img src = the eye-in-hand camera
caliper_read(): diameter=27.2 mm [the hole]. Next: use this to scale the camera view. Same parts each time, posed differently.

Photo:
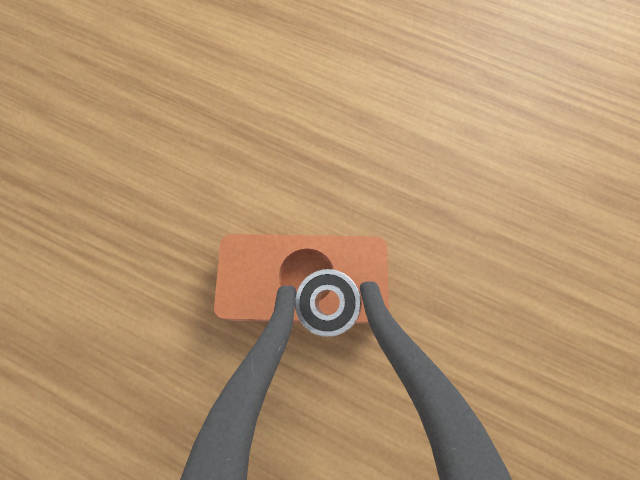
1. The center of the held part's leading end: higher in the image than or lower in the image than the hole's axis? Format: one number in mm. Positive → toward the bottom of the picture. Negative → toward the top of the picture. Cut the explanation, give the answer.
15
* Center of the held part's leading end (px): (330,303)
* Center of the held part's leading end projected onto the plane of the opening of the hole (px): (329,307)
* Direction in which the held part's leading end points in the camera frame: [0.15, 0.19, 0.97]

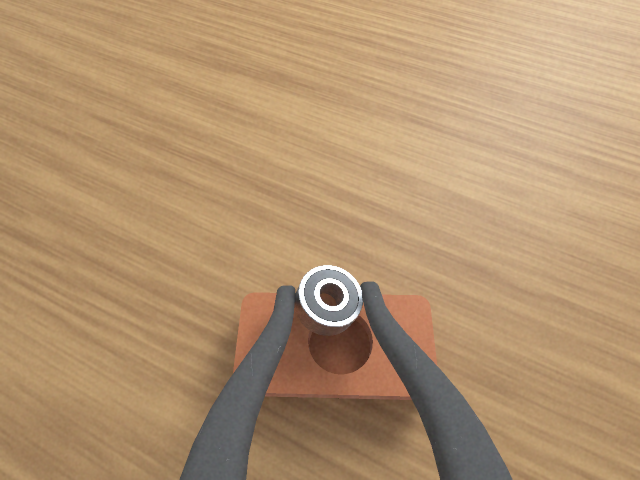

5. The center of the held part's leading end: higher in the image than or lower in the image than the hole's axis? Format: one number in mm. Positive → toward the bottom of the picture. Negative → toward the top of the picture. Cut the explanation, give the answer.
-14
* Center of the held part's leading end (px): (325,304)
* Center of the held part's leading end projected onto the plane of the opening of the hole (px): (325,309)
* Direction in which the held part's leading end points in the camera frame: [-0.24, 0.53, 0.81]

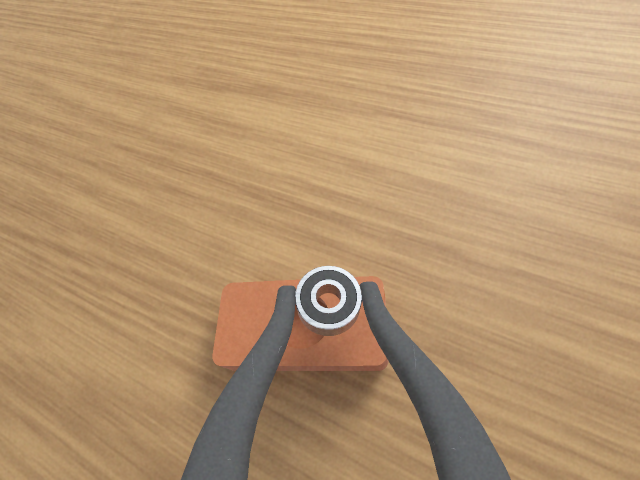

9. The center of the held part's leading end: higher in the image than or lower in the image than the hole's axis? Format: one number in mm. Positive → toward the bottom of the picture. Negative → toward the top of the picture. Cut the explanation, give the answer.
0
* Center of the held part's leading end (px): (328,304)
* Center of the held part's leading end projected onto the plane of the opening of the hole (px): (336,316)
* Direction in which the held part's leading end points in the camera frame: [0.02, 0.47, 0.88]

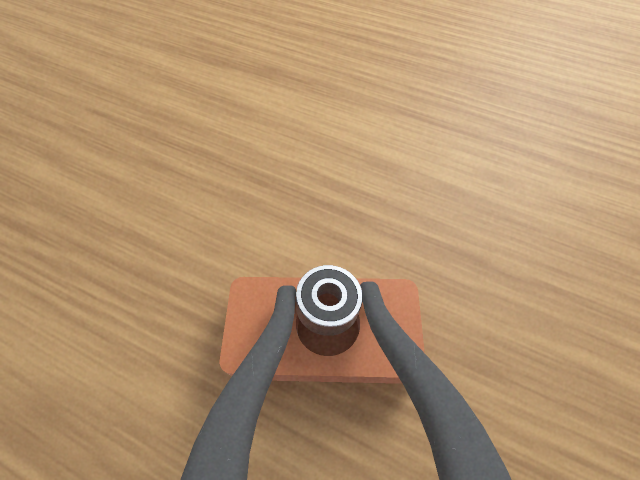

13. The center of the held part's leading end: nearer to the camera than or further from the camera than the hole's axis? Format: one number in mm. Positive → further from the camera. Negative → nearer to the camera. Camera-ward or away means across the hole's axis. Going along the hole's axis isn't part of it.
7
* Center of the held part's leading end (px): (327,304)
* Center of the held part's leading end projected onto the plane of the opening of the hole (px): (327,307)
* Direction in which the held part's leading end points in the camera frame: [-0.06, 0.54, 0.84]

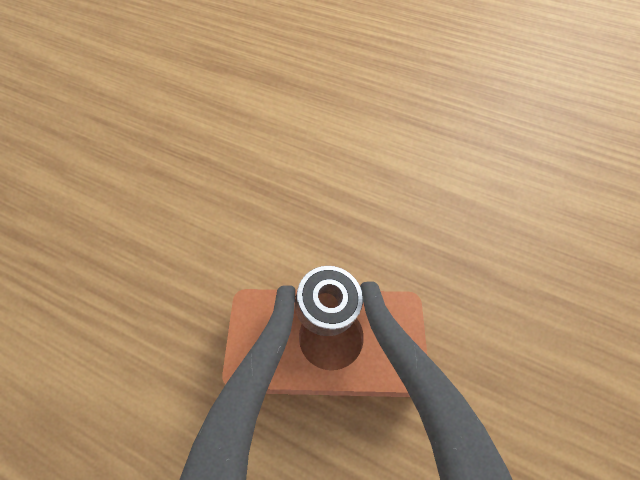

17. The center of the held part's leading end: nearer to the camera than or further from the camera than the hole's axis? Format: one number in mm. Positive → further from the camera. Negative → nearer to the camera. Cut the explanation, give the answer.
12
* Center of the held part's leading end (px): (326,304)
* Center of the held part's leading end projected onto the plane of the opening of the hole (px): (326,308)
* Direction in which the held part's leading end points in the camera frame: [-0.15, 0.48, 0.87]

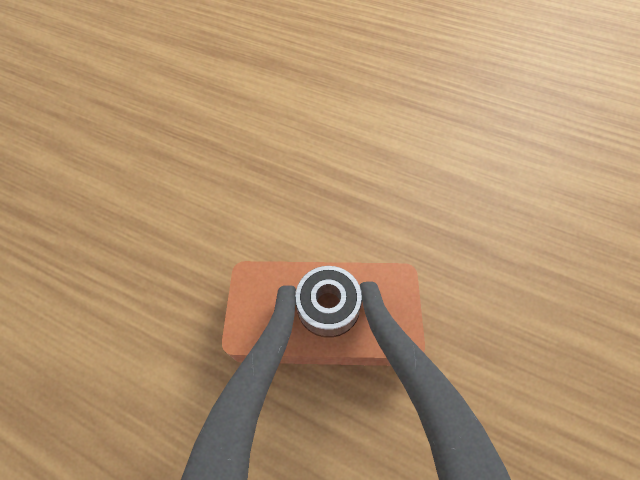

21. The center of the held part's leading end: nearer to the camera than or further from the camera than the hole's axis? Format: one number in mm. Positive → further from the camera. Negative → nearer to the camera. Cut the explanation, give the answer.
0
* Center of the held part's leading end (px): (328,304)
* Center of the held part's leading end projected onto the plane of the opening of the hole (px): (328,305)
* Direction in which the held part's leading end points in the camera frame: [0.02, 0.47, 0.88]

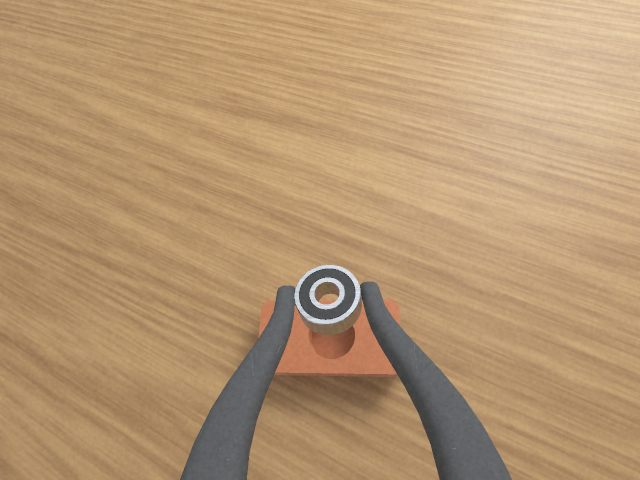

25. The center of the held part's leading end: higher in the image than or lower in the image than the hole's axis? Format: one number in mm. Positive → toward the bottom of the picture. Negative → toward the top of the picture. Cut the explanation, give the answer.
0
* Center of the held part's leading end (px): (330,304)
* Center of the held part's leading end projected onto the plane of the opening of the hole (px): (343,333)
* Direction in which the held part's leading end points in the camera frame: [0.14, 0.58, 0.80]

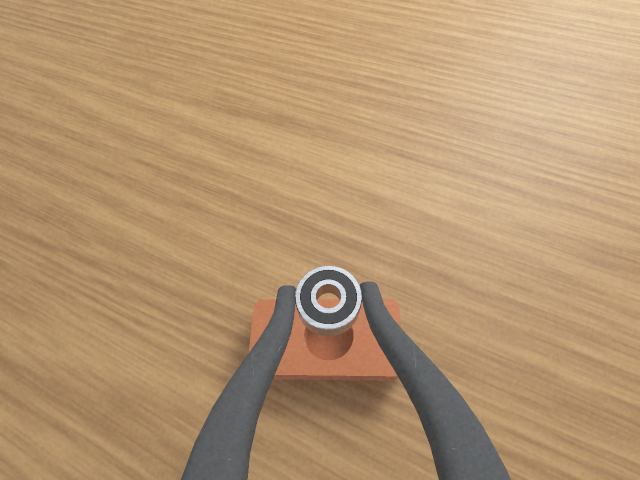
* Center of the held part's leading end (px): (328,304)
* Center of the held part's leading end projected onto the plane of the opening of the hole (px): (334,334)
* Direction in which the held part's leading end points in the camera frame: [0.02, 0.47, 0.88]
